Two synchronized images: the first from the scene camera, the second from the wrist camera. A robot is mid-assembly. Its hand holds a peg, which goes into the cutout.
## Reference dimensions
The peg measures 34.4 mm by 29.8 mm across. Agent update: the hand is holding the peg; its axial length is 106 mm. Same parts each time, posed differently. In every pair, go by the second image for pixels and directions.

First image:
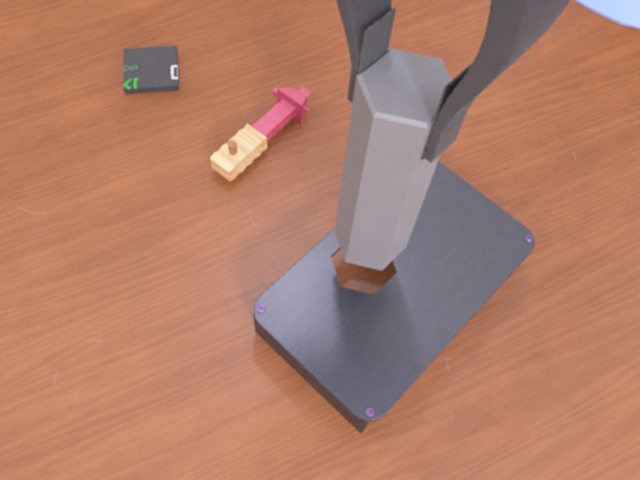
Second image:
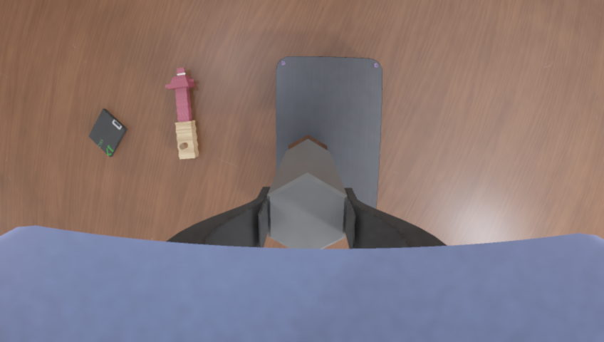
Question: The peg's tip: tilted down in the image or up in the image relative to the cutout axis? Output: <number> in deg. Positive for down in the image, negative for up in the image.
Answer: 0.0
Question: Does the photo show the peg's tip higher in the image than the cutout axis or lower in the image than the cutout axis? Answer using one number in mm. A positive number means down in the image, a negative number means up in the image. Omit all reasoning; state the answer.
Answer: 0.0
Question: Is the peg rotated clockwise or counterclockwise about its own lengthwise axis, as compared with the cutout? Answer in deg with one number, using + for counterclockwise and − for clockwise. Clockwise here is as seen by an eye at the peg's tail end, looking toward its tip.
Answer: 0.0
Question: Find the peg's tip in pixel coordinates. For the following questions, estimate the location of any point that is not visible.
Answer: (307, 163)

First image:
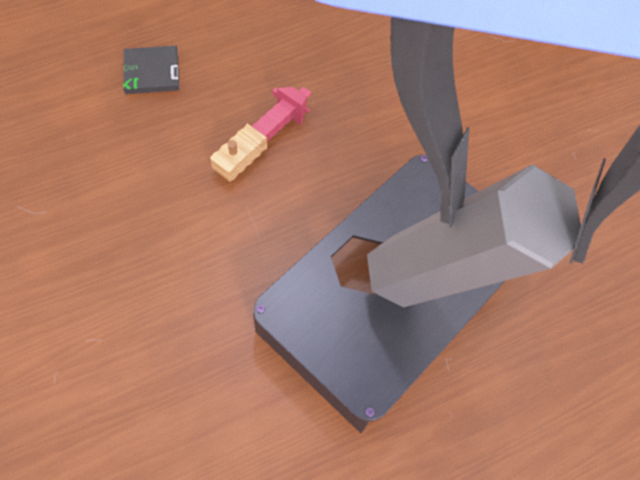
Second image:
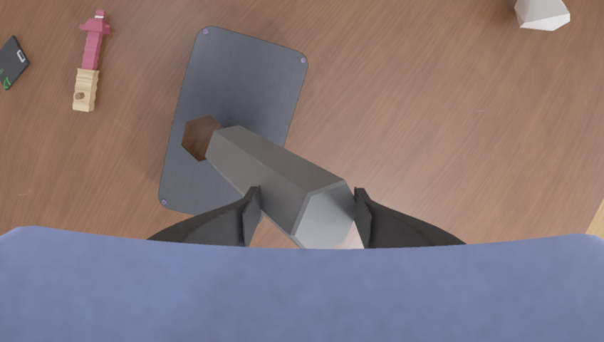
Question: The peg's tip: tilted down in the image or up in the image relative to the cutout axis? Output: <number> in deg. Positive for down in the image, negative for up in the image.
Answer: -5.3
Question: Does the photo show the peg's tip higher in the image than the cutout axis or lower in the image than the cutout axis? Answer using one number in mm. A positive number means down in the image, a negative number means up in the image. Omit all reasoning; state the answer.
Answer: 5.0
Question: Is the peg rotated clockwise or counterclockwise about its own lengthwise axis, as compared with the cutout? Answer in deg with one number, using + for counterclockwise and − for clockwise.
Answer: -6.8
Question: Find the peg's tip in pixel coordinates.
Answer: (228, 149)
